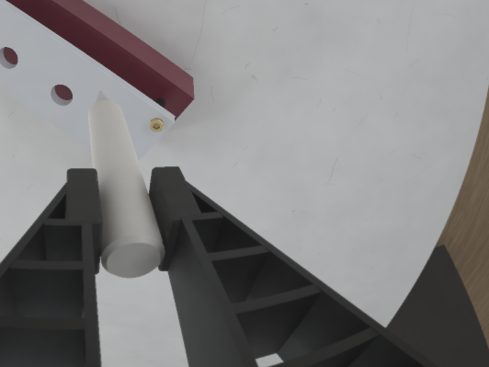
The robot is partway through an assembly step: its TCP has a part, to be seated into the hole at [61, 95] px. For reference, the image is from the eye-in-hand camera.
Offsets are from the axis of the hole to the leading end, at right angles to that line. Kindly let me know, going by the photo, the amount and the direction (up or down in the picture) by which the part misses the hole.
Up, 8.4 mm

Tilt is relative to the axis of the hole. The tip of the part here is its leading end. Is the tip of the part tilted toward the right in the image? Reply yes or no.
no

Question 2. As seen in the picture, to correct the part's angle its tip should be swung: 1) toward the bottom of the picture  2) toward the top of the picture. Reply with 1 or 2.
2

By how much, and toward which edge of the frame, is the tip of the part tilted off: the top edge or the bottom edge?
5.4° toward the bottom edge

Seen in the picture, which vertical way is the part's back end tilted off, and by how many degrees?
Up, 5.4°

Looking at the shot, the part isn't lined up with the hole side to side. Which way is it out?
Right

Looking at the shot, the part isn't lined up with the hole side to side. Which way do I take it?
Left

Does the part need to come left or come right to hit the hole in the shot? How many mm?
Left, 19.8 mm
